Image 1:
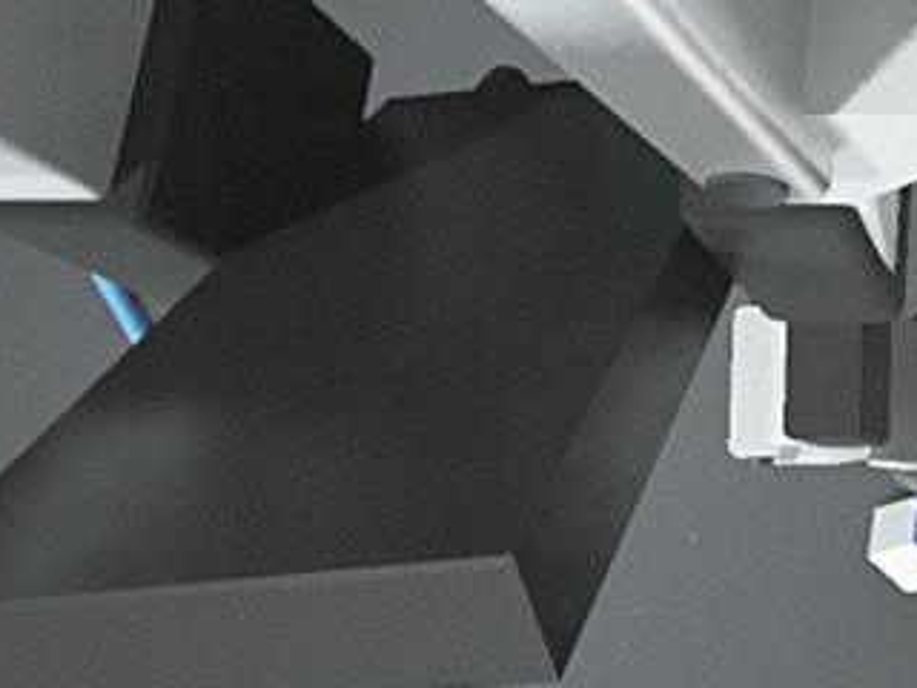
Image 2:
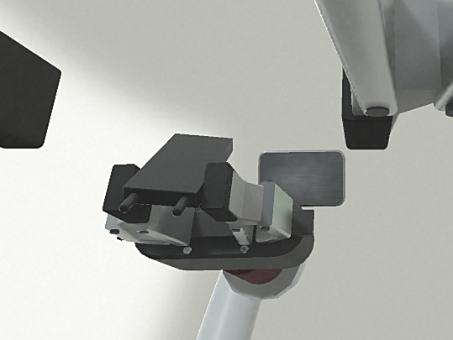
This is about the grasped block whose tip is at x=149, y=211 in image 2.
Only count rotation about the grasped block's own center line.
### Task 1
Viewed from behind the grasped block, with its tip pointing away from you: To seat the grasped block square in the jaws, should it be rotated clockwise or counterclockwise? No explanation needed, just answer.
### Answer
clockwise
